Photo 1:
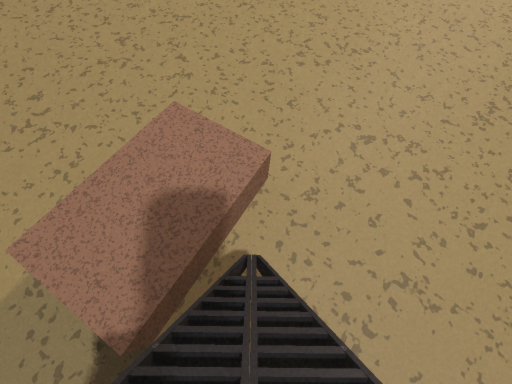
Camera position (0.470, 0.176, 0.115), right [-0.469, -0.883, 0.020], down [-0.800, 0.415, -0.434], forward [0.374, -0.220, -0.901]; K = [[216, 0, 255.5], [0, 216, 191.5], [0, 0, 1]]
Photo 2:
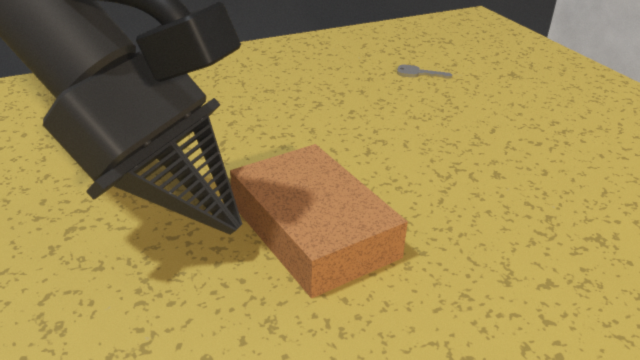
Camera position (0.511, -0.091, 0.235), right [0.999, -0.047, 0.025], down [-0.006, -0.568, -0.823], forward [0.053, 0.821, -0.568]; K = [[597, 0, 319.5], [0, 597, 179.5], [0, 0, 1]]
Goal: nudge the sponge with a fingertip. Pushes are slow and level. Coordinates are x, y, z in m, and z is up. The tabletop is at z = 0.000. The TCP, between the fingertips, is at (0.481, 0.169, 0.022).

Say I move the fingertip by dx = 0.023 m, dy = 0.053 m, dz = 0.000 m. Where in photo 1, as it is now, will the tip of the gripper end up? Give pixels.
(106, 272)

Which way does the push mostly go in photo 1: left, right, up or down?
left

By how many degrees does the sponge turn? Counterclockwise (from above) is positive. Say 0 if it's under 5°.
-28

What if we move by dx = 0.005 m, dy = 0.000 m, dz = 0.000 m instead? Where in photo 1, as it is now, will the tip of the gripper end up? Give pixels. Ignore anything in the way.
(246, 250)
